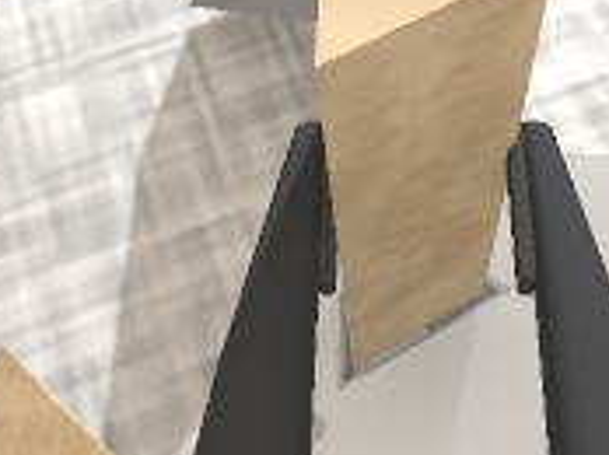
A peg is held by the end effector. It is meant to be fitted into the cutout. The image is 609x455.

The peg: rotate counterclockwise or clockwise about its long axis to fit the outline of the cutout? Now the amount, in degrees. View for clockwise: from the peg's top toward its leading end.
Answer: 0°
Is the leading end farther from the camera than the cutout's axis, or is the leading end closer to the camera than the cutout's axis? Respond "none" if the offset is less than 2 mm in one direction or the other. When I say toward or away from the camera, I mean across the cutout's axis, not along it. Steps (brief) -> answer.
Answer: Leading end at (397, 292), cutout at (398, 288)
Gap along the axis ≈ 2.0 mm
Pushed straight in, it lands at (397, 296)
Its miss has a component of 7.7 px closer to the camera
Scale that way ≈ 5.41 px/mm
Offset = 7.7 / 5.41 = 1.4 mm
Final answer: none
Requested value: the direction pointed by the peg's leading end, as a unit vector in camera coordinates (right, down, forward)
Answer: [0.00, 0.57, 0.82]
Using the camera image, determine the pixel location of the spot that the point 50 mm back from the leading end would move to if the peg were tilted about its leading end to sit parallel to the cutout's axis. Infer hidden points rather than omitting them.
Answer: (398, 164)
